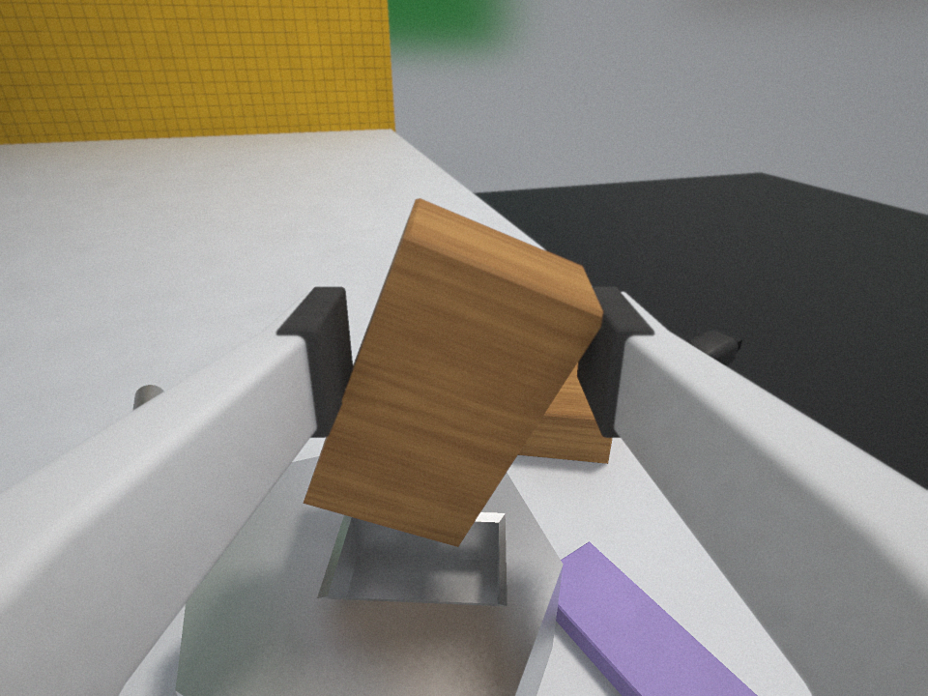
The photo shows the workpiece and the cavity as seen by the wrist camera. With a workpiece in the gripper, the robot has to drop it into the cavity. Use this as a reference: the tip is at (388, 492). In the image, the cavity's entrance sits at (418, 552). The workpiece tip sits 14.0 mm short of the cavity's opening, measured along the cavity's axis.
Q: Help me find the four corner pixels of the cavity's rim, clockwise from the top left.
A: (351, 512), (499, 517), (499, 599), (326, 592)
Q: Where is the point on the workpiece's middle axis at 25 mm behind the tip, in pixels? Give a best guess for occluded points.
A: (416, 433)
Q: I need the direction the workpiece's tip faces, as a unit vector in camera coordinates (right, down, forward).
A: [-0.39, 0.78, 0.49]
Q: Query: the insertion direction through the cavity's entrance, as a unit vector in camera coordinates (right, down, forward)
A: [0.00, 0.87, 0.49]
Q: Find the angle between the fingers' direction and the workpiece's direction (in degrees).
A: 83
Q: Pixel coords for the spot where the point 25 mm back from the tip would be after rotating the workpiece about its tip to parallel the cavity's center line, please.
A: (381, 425)
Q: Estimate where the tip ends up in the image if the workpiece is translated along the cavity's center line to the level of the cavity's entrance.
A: (391, 525)
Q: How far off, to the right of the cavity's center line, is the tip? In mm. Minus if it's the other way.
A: -7.5
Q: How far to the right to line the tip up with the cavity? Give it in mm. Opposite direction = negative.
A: 7.5
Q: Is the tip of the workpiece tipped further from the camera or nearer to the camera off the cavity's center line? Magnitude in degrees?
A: 7° further
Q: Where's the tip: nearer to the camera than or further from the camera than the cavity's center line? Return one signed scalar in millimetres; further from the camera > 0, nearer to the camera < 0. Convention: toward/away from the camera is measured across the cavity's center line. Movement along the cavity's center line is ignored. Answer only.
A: 11.8
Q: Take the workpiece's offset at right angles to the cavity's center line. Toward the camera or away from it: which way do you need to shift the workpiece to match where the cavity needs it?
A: Toward
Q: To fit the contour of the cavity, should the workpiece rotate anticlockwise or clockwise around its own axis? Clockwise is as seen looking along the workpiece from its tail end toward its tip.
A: Clockwise
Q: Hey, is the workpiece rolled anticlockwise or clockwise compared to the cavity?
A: Anticlockwise
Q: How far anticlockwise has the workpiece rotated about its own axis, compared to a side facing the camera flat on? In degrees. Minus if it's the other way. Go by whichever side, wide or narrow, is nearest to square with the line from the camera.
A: 13
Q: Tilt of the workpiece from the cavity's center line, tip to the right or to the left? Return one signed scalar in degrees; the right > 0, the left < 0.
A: -22
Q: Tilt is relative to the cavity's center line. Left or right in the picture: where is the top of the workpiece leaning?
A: Right
